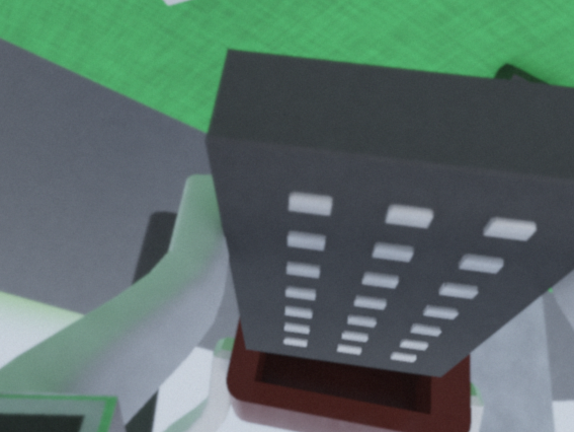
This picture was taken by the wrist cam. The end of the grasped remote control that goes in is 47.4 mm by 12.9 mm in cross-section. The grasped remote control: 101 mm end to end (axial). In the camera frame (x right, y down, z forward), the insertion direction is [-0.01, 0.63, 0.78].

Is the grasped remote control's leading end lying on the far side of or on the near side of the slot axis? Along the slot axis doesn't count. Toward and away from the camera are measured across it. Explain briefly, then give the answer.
Leading end at [344, 335], slot at [344, 371]
Gap along the axis ≈ 24.3 mm
Pushed straight in, it lands at [337, 363]
Its miss has a component of 4.7 px to the far side
Scale that way ≈ 3.69 px/mm
Offset = 4.7 / 3.69 = 1.3 mm
So: far side
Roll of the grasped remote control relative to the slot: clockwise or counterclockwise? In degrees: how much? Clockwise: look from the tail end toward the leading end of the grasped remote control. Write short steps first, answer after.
Across its leading end, its midline runs from [252, 323] to [438, 349]
Matched to the slot, that would run from [253, 319] to [438, 353]
So it's rolled about 2° counterclockwise
So: 2° counterclockwise
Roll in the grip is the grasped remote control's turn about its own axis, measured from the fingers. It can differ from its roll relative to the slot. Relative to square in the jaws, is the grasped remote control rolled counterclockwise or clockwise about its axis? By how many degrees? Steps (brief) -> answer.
Across its leading end, its midline runs from [252, 323] to [438, 349]
Square in the fingers, that would run from [251, 333] to [437, 338]
So it's rolled about 6° clockwise
So: 6° clockwise
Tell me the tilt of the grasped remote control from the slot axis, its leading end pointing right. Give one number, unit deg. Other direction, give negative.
-2
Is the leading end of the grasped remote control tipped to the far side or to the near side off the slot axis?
far side
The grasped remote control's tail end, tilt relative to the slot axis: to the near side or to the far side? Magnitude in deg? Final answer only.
4° to the near side
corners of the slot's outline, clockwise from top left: [264, 330], [431, 361], [430, 414], [254, 381]
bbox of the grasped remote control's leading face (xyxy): [248, 299, 438, 375]
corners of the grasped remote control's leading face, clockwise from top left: [256, 299], [437, 324], [438, 375], [248, 347]
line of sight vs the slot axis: 15°
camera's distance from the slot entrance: 18.3 cm
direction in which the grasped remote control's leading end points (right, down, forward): [-0.01, 0.56, 0.83]
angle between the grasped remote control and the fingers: 65°
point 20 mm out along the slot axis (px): [350, 349]
